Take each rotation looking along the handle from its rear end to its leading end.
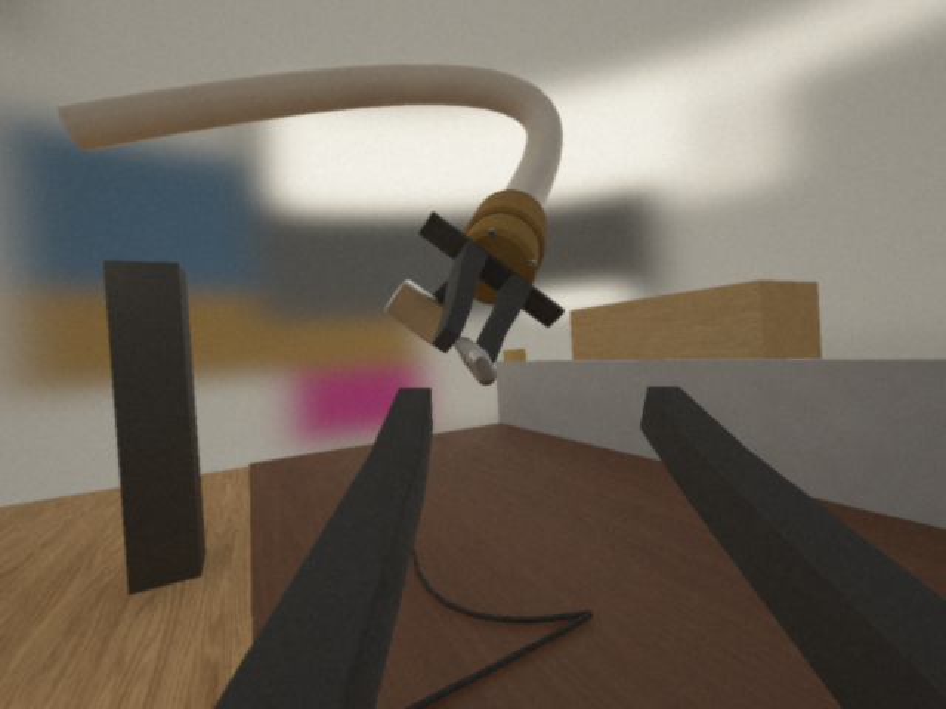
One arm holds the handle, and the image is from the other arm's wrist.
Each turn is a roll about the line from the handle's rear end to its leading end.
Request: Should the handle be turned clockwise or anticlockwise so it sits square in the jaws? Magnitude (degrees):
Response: clockwise, 29°
